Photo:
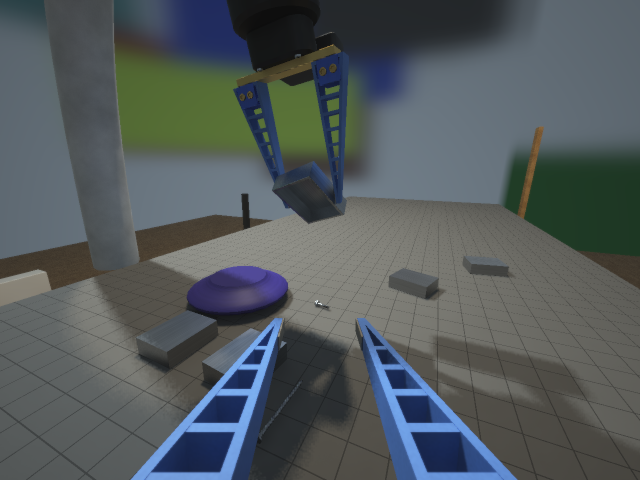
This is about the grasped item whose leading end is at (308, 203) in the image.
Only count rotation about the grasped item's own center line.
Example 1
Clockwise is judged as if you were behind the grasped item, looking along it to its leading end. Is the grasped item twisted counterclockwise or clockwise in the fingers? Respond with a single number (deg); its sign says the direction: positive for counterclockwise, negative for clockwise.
-14
